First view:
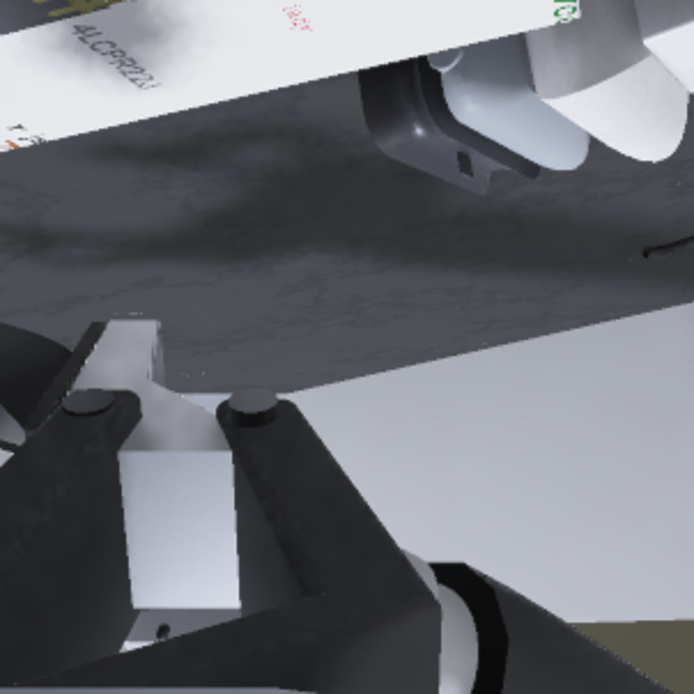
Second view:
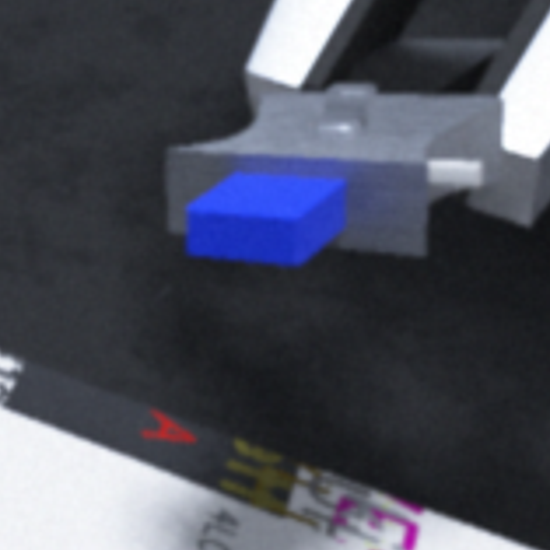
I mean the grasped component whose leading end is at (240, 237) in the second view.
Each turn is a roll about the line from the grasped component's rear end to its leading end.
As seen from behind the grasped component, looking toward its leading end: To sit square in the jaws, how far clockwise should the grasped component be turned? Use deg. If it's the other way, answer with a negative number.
-16
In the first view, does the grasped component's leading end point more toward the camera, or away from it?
Away
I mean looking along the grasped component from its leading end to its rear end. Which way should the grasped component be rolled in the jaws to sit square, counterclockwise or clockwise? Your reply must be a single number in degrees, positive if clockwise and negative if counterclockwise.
16
